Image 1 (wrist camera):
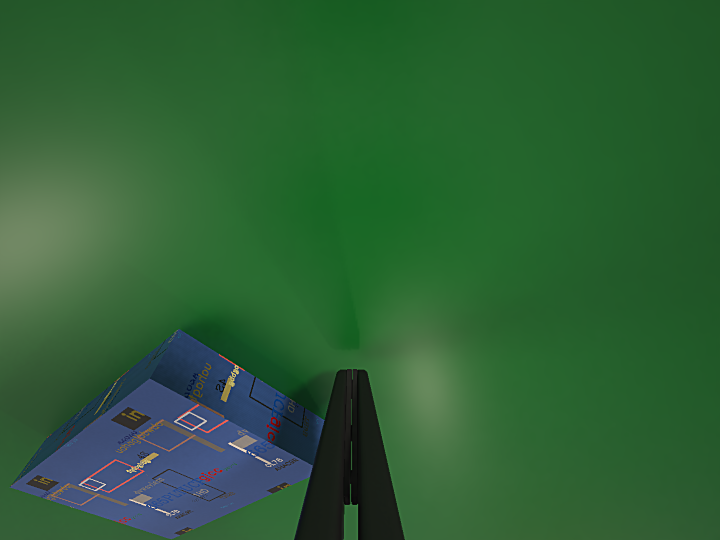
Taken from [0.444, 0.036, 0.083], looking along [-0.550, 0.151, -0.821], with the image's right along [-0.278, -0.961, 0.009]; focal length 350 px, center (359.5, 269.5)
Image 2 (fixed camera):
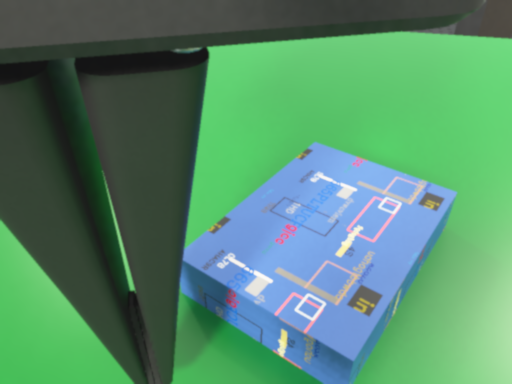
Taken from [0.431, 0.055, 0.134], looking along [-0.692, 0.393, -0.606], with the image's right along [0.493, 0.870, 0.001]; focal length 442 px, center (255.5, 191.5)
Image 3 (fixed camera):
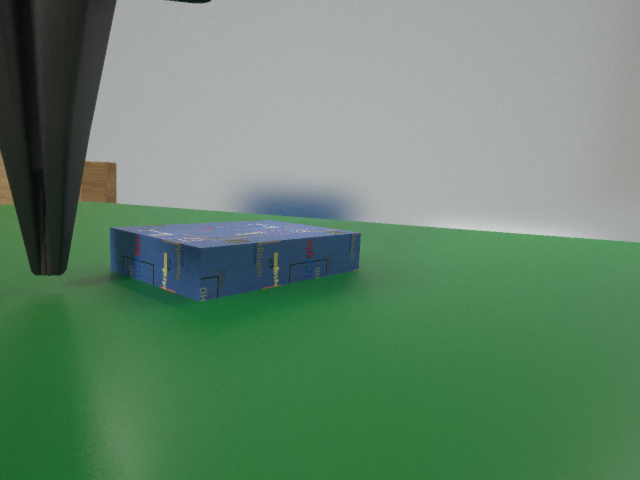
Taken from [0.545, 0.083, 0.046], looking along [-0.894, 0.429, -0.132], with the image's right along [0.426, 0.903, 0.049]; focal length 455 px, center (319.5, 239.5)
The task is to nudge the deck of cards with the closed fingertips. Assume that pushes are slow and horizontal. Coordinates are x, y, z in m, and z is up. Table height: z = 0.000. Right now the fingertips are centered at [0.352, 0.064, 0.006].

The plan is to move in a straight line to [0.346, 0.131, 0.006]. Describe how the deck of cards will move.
It slides, and turns counterclockwise by about 10° (seen from above).
